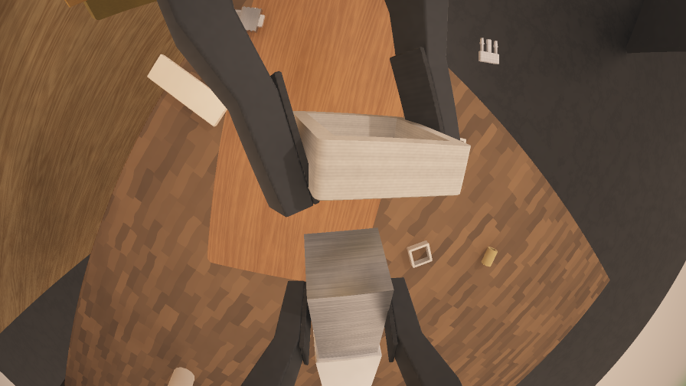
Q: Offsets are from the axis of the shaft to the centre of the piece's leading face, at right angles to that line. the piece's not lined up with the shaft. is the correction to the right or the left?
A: to the left
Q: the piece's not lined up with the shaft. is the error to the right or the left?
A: to the right
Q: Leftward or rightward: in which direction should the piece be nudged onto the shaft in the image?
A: Leftward
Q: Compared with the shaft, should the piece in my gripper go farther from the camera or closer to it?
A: It should go closer to the camera.
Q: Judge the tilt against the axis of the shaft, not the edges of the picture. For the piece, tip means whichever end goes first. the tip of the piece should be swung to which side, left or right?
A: right
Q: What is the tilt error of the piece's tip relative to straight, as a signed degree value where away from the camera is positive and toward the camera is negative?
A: -19°
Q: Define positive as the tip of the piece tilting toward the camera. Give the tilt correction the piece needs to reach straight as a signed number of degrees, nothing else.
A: -19
